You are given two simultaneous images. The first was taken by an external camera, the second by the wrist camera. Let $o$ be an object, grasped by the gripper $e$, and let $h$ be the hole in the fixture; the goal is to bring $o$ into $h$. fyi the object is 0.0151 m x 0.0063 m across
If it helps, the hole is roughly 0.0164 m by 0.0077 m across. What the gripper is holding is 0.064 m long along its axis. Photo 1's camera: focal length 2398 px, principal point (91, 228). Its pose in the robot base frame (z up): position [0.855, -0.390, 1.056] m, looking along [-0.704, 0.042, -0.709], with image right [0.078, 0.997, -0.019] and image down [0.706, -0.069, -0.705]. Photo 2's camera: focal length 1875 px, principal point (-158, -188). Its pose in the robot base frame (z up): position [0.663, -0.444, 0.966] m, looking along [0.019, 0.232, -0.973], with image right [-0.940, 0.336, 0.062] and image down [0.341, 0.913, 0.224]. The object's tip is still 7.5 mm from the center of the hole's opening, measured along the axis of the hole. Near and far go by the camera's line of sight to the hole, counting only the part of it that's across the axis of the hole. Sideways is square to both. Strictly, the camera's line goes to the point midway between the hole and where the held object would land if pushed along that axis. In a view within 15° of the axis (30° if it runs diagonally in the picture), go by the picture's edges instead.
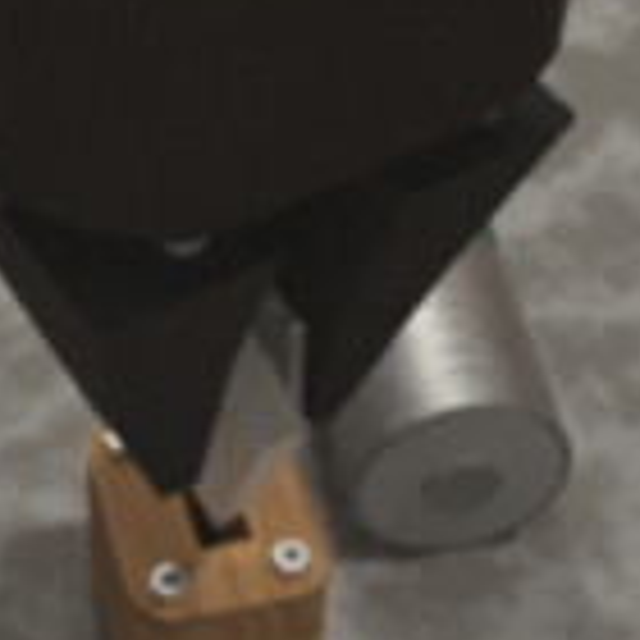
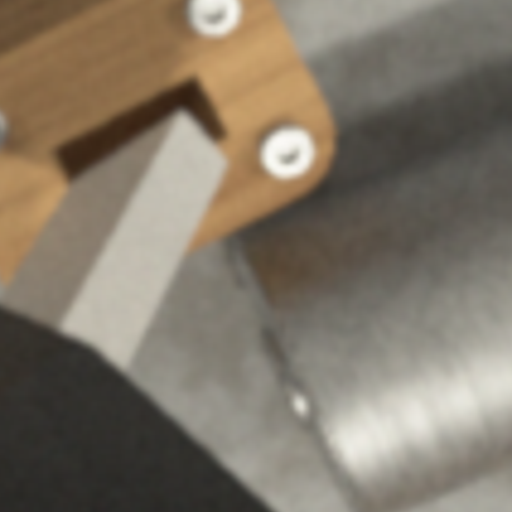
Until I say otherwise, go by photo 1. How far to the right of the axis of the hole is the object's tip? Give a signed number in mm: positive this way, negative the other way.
-0.5
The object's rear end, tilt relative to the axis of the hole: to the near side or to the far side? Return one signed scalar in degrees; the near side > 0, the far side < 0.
31
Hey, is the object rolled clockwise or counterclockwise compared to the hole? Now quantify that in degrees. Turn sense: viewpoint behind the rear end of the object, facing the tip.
Counterclockwise, 17 degrees
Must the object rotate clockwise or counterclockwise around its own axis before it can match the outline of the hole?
Clockwise
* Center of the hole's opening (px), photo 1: (210, 498)
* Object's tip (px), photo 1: (207, 467)
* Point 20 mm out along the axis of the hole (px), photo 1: (213, 402)
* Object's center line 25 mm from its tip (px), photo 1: (221, 438)
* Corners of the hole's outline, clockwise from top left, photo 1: (168, 458), (222, 448), (254, 539), (199, 550)
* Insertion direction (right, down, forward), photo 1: [0.02, 0.71, 0.71]
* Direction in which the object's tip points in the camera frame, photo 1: [-0.02, 0.24, 0.97]
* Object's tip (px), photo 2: (148, 171)
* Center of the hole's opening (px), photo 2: (139, 143)
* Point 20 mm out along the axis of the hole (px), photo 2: (188, 234)
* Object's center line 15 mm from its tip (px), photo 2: (97, 262)
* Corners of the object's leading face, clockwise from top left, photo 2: (71, 182), (183, 109), (229, 160), (114, 231)
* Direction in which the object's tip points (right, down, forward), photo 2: [0.43, -0.37, 0.83]
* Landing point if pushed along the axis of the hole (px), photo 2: (131, 140)
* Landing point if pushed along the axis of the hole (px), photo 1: (206, 502)
